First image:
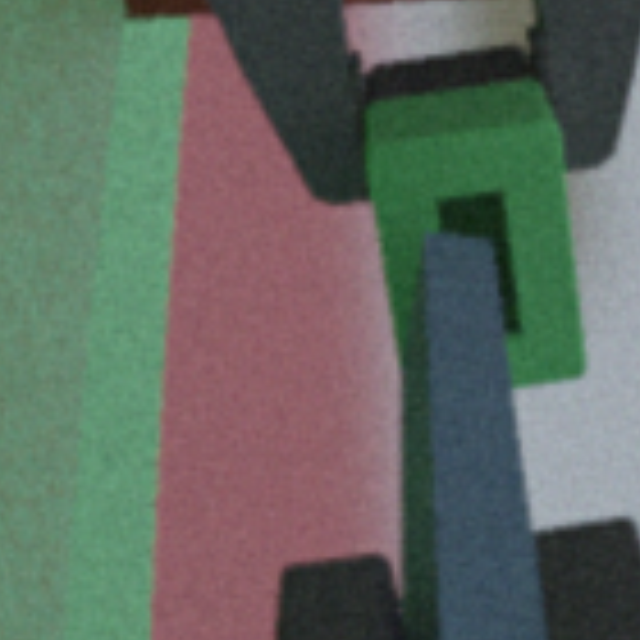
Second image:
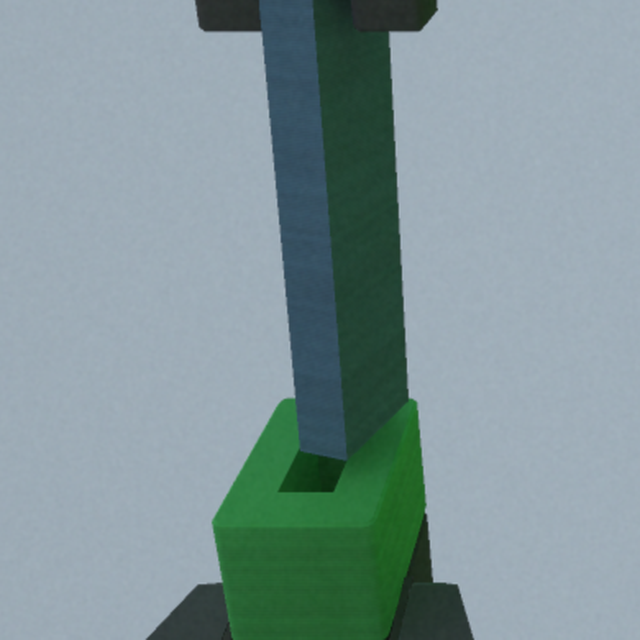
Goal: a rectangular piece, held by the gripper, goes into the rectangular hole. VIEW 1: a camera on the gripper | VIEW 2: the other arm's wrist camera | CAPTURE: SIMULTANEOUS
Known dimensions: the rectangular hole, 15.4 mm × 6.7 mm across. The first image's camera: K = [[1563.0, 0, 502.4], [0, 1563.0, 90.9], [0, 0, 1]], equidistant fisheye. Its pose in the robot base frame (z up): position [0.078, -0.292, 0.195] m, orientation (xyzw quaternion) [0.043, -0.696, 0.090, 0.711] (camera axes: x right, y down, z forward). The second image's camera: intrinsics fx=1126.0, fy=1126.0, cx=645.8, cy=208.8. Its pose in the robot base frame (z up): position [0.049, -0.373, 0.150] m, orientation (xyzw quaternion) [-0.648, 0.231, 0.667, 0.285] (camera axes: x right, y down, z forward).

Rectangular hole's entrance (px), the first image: (479, 268)
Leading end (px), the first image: (445, 307)
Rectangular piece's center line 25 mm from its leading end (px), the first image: (453, 431)
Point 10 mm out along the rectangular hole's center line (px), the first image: (487, 306)
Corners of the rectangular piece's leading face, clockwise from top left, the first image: (424, 231), (491, 240), (464, 380), (400, 371)
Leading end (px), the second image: (356, 424)
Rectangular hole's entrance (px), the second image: (322, 454)
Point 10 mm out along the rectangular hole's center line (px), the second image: (313, 385)
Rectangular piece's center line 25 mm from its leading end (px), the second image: (343, 240)
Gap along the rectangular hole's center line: 3 mm
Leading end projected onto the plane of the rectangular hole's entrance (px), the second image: (358, 443)
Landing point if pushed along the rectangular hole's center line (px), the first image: (443, 297)

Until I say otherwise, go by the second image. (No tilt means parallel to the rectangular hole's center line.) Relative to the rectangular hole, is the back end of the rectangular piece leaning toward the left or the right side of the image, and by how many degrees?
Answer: Toward the right side, 2 degrees

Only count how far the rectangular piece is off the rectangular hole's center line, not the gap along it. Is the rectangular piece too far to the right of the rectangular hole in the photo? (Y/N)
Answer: Y

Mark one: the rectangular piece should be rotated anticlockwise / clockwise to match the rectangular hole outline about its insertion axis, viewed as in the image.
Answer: anticlockwise

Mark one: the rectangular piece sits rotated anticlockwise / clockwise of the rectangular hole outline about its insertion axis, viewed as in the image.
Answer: clockwise

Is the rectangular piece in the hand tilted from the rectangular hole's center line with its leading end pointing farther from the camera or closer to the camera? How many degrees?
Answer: 2 degrees closer

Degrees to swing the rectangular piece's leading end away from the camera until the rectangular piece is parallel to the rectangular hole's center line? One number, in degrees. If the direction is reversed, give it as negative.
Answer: 2

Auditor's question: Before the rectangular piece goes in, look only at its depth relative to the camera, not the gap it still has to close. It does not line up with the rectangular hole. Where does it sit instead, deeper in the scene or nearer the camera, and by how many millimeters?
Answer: Deeper in the scene, 1 mm

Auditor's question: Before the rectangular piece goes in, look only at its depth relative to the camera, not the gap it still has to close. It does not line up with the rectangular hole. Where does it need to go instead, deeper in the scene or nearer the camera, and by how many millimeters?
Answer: Nearer the camera, 1 mm
